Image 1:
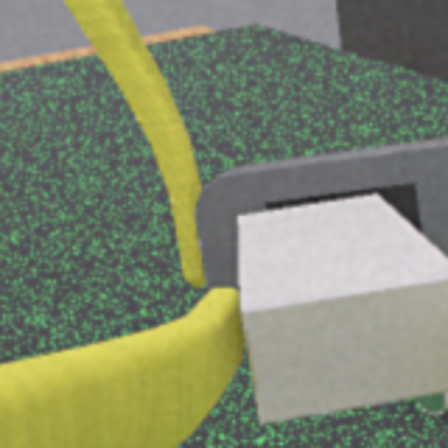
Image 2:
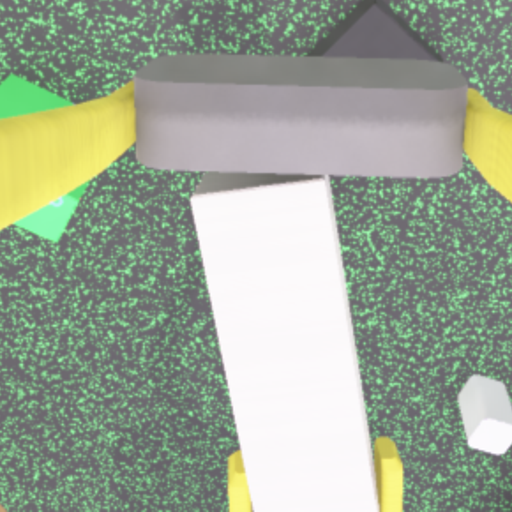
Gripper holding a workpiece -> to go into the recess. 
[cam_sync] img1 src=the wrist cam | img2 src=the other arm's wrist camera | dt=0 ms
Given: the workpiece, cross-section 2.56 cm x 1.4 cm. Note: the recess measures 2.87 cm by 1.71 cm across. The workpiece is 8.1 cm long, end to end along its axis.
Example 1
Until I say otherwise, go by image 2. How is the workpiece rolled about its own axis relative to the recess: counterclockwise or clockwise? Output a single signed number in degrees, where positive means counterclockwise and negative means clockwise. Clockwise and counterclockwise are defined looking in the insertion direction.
0
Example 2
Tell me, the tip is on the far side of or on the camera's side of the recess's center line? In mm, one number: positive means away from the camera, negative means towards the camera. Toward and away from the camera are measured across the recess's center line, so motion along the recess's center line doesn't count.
-0.2
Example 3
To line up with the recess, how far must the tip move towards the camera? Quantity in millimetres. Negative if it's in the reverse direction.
-0.2
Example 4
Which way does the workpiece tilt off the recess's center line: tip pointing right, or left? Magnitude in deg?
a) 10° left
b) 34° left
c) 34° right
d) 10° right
a
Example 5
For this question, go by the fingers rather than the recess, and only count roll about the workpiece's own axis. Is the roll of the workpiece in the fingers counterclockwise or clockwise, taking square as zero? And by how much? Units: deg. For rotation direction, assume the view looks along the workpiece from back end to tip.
counterclockwise, 9°
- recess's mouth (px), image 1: [346, 236]
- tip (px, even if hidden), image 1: [313, 242]
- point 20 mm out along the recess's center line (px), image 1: [337, 256]
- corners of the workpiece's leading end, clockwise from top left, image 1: [241, 217], [374, 197], [384, 266], [252, 287]
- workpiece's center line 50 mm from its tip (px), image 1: [337, 295]
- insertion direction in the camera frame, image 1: [0.04, -0.20, 0.98]
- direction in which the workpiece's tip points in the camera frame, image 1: [-0.14, -0.18, 0.97]
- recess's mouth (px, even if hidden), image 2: [289, 149]
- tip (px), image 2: [260, 175]
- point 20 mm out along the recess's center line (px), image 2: [288, 243]
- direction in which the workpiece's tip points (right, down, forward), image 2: [-0.15, -0.96, -0.22]
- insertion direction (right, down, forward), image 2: [0.02, -0.98, -0.22]
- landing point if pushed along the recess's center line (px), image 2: [260, 149]
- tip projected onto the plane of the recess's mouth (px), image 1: [316, 237]
